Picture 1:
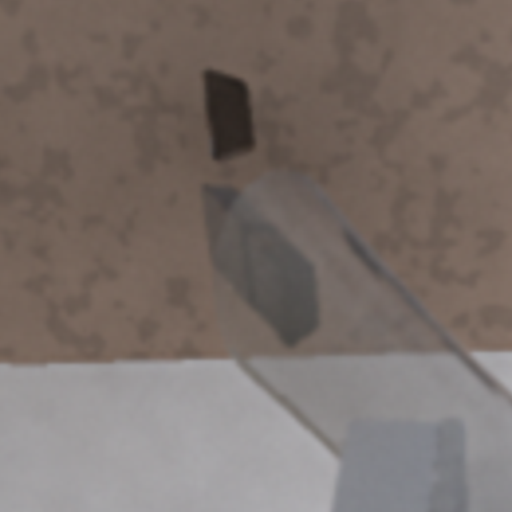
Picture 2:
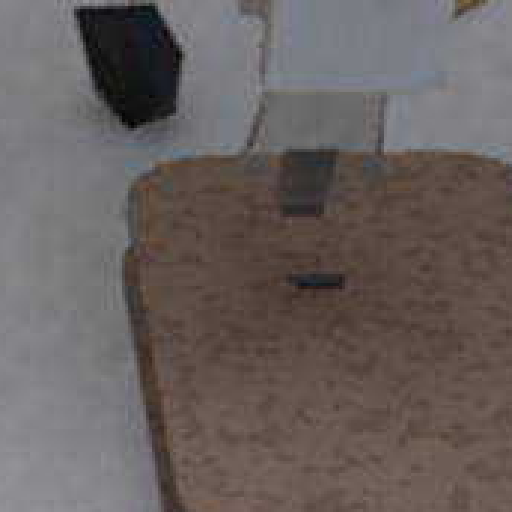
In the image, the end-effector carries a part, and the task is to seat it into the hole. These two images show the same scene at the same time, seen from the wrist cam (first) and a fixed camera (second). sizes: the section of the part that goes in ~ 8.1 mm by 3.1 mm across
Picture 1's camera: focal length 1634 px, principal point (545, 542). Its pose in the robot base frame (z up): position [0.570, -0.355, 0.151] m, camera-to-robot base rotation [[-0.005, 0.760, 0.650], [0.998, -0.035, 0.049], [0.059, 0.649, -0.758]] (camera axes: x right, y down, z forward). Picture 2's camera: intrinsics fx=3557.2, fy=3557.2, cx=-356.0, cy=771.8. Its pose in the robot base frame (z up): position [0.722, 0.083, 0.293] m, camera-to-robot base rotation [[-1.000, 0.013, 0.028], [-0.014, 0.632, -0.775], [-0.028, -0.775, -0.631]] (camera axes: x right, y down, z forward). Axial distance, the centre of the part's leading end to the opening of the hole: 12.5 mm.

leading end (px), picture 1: (221, 220)
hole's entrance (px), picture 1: (229, 116)
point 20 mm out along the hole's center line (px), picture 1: (207, 227)
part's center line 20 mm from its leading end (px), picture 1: (333, 335)
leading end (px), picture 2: (301, 208)
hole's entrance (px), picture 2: (317, 281)
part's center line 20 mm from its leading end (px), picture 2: (315, 138)
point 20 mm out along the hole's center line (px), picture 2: (330, 162)
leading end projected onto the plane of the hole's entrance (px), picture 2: (293, 282)
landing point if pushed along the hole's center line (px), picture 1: (233, 152)

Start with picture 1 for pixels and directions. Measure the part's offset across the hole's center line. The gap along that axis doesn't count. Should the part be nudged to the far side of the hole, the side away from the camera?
No

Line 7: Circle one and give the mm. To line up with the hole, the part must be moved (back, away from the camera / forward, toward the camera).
Forward, toward the camera, 3.4 mm

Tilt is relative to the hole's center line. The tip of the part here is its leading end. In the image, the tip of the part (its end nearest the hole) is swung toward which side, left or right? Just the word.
left

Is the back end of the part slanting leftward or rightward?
It slants rightward.
